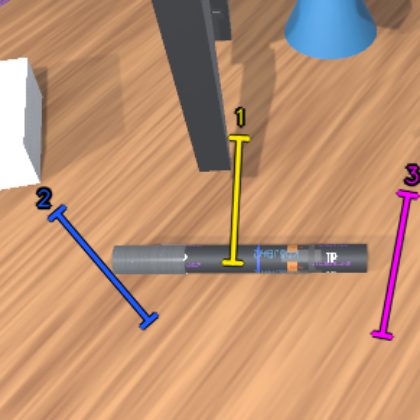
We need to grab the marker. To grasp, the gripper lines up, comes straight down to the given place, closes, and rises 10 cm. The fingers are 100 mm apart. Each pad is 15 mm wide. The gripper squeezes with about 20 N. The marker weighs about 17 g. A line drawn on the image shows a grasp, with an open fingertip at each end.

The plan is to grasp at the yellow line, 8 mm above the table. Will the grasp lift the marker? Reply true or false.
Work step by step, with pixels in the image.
Open fingertips: [239, 138] and [232, 262]
Way in: a finger hits the marker at [245, 254].
Answer: false
